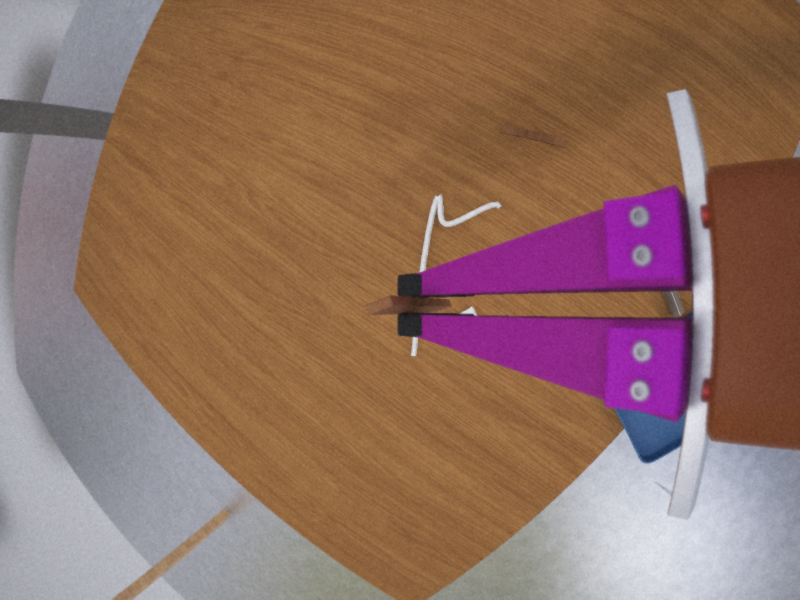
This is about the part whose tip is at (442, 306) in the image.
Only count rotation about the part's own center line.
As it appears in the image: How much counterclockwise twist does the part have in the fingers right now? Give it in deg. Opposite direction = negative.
19
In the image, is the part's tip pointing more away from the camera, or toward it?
away
